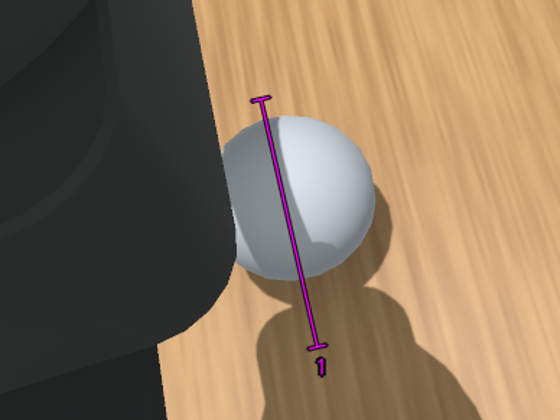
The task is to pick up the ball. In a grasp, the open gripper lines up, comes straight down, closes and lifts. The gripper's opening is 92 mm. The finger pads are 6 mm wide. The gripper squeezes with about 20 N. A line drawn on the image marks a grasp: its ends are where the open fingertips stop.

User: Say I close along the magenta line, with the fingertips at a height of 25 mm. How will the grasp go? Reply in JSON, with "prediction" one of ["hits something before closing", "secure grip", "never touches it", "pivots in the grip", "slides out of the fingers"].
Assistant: {"prediction": "secure grip"}
